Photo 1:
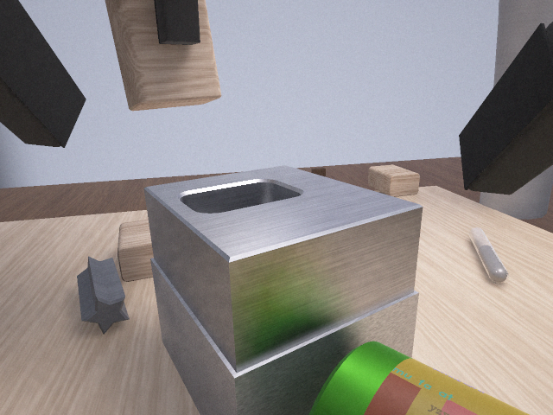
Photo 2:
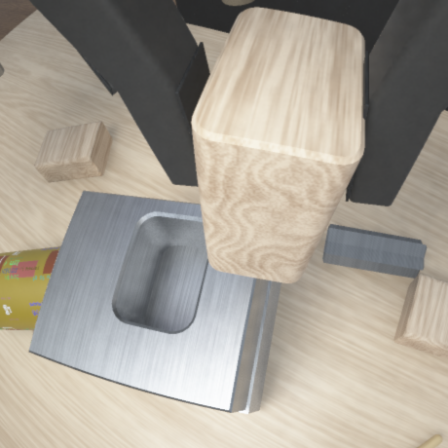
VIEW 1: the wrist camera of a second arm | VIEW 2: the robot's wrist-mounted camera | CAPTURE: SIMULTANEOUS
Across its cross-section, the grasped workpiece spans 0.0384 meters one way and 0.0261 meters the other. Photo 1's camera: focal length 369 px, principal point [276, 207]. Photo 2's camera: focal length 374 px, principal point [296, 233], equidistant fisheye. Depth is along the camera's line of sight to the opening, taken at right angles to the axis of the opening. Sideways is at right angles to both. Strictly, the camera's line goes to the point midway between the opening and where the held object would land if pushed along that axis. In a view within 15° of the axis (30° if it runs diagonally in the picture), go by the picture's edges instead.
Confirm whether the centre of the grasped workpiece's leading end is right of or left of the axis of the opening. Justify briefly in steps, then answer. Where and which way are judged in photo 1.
Bottom at [175, 104], opening at [240, 193]
Gap along the axis ≈ 35.3 mm
Pushed straight in, it lands at [183, 178]
Its miss has a component of 54.8 px left
Scale that way ≈ 2.22 px/mm
Offset = 54.8 / 2.22 = 24.7 mm
So: Left
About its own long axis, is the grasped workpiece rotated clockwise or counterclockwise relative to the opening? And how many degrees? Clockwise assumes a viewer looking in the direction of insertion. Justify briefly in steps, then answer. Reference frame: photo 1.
Across its bottom, its midline runs from [135, 107] to [212, 100]
Matched to the opening, that would run from [135, 108] to [212, 100]
So it's rolled about 1° counterclockwise
So: Counterclockwise, 1°
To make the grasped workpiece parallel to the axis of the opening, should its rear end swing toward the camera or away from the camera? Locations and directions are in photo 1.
Toward
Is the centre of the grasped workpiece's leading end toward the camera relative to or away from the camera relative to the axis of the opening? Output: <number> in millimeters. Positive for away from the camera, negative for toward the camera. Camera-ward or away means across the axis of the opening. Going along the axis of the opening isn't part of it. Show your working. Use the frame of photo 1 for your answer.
Photo 1: bottom at [175, 104], opening at [240, 193]
Photo 2: bottom at [264, 216], opening at [162, 268]
Let g be the gap along the axis, d the offset away from photo 1's camera, and s the offset to the right in photo 1
s ≈ -24.6 mm
In photo 1 it looks 43.0 mm out along the axis: 0.96 g + 0.27 d + 0.02 s = 43.0
In photo 2 it looks -9.4 mm out along the axis: 0.48 g - 0.86 d - 0.18 s = -9.4
Solving: g = 35.2 mm, d = 35.8 mm
So: 35.8
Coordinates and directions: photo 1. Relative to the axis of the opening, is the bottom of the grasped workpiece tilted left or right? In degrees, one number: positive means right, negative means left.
6
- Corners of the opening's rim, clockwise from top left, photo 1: [174, 193], [266, 178], [308, 193], [203, 215]
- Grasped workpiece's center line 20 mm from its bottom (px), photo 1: [167, 59]
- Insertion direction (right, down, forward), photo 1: [0.02, 0.95, 0.31]
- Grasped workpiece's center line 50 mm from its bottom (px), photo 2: [289, 83]
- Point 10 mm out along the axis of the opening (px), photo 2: [153, 259]
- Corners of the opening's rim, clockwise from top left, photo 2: [142, 212], [215, 222], [188, 334], [110, 316]
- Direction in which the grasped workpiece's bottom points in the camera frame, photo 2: [-0.16, 0.44, 0.89]
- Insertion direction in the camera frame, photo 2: [0.01, 0.43, 0.90]
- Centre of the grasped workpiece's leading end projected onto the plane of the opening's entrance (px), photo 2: [272, 260]
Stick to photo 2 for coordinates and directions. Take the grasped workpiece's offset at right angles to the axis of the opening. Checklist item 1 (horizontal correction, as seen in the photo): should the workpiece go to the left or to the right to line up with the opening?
Left
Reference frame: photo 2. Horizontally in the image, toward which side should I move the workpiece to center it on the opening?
The left.
